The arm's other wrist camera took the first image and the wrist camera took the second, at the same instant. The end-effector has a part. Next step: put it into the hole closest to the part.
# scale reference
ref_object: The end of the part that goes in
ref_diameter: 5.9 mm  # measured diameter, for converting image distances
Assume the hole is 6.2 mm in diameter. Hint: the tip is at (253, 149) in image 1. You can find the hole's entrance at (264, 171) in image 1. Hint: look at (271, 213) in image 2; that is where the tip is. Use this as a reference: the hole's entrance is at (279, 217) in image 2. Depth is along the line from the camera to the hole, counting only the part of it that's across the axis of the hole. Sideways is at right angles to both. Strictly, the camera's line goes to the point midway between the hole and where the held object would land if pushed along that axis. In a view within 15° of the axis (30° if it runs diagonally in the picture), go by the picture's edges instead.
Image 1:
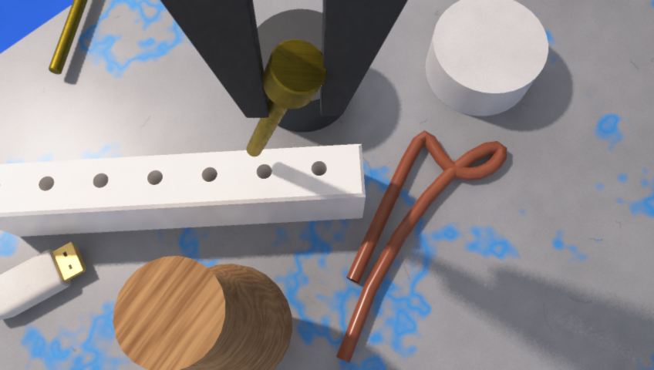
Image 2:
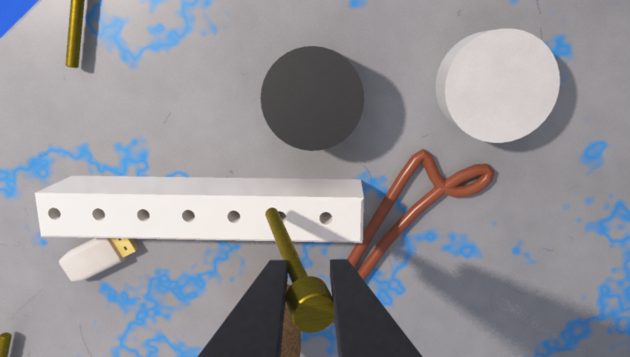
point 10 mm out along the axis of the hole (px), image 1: (260, 162)
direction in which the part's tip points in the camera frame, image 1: [-0.28, 0.20, 0.94]
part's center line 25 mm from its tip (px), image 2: (282, 239)
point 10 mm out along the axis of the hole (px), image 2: (277, 224)
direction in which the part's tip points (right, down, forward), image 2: [-0.25, -0.35, 0.90]
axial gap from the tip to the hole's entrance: 9.9 mm
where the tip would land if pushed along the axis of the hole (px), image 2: (274, 206)
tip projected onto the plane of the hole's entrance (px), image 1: (258, 158)
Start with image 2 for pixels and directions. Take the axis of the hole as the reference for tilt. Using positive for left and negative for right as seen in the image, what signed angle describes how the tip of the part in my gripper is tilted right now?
19°
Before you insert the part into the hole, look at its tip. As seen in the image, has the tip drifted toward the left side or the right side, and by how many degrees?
The left side, 19 degrees
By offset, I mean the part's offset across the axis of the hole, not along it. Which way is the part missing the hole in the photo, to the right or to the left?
It's missing it to the left.
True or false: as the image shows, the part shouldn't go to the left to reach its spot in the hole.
True
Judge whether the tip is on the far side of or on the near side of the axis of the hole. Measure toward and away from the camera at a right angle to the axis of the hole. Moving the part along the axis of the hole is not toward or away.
near side
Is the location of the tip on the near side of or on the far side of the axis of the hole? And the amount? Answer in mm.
4.2 mm to the near side
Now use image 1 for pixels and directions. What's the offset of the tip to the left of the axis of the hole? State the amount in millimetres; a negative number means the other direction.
0.2
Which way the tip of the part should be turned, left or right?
It should be turned to the right.
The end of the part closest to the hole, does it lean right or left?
It leans left.
